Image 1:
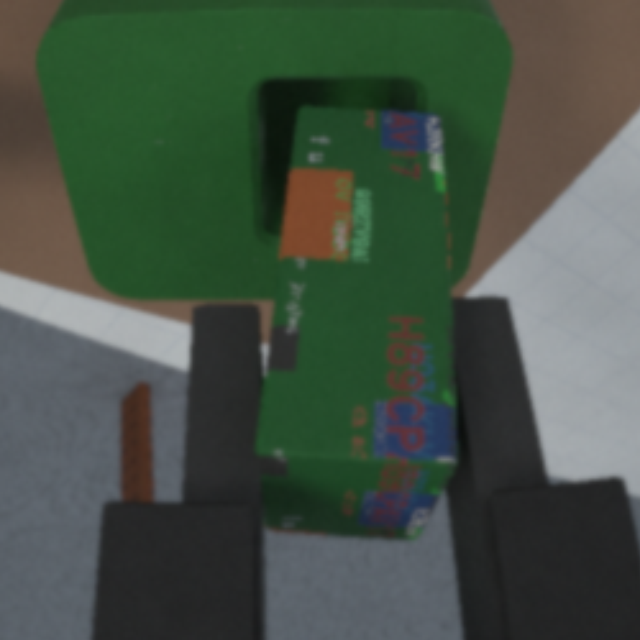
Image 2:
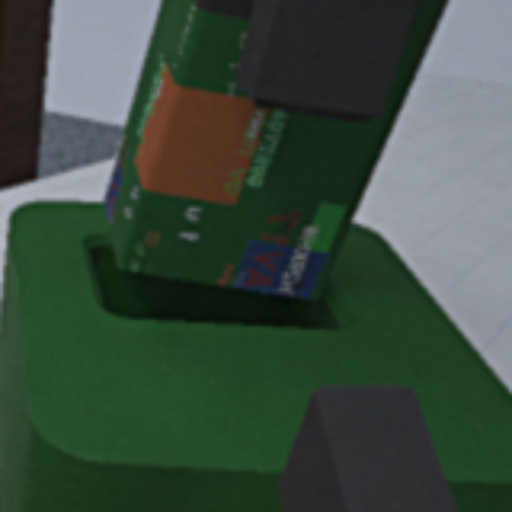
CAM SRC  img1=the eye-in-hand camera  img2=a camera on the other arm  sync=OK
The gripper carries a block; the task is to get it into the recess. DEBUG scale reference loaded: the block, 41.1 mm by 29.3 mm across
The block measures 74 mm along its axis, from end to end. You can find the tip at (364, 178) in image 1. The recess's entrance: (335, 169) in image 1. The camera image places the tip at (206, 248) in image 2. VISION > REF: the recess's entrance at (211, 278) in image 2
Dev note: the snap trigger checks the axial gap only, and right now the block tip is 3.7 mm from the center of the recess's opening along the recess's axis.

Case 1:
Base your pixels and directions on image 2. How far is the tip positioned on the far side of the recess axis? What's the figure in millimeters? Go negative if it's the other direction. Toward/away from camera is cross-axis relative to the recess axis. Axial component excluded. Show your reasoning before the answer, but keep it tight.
Image 2: tip at (206, 248), recess at (211, 278)
Image 1: tip at (364, 178), recess at (335, 169)
Let g be the gap along the axis, d the offset away from image 2's camera, and s the offset to the right in image 2
s ≈ -2.0 mm
In image 2 it looks 5.8 mm out along the axis: 0.9 g + 0.43 d = 5.8
In image 1 it looks 6.1 mm across the axis (right is positive): 0.93 d - 0.37 s = 6.1
Solving: g = 3.7 mm, d = 5.8 mm
=> +5.8

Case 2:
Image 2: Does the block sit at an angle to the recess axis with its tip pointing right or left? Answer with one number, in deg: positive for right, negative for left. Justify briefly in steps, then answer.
Tip at (206, 248)
30 mm back along its center line: (253, 116)
If it were straight, that would be at (233, 108)
The difference has a component of 21.8 px right
At about 5.34 px/mm, that's 21.8 / 5.34 = 4.1 mm
Its back end leans asin(4.1 / 30) = 8° that way, so its tip points left
=> -8

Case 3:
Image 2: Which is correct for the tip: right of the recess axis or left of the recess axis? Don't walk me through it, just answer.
Left

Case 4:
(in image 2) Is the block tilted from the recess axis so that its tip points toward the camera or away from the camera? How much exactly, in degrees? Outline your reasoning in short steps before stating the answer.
If it were straight, the block would be seen about 66° from end-on
It's seen about 63° from end-on
Its back end leans 66 - 63 = 3° toward the camera, so its tip points away from the camera
=> Away, 3°
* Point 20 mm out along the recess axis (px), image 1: (340, 231)
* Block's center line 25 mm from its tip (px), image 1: (360, 269)
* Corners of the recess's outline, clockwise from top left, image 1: (256, 83), (420, 83), (400, 241), (263, 242)
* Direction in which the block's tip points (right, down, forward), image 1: [0.10, -0.77, 0.63]
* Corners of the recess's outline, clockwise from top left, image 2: (89, 235), (299, 248), (349, 326), (109, 312)
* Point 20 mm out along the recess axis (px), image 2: (229, 186)
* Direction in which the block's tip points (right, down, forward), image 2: [-0.18, 0.82, 0.54]
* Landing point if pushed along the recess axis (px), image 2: (203, 264)
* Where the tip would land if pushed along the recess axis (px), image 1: (362, 168)
